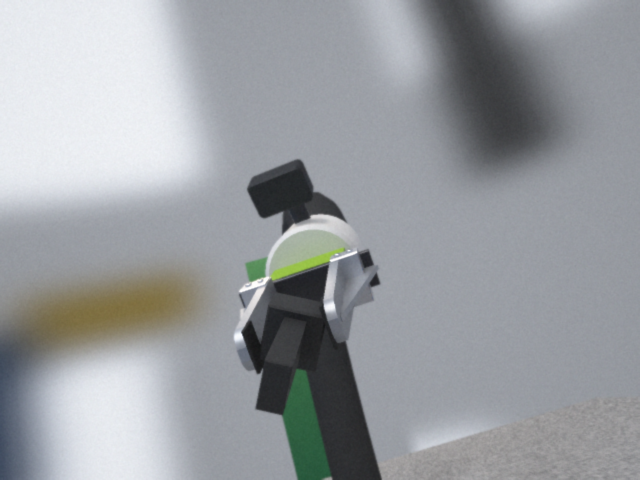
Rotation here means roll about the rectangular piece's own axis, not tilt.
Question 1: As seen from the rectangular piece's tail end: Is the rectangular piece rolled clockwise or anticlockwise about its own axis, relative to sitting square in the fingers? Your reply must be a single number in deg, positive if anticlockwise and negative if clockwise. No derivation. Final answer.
31
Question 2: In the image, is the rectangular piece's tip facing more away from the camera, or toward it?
Toward
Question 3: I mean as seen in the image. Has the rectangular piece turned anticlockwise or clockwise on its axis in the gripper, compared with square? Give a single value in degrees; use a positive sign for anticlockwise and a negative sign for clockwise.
-31
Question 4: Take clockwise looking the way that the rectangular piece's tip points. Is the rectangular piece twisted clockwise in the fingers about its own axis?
No
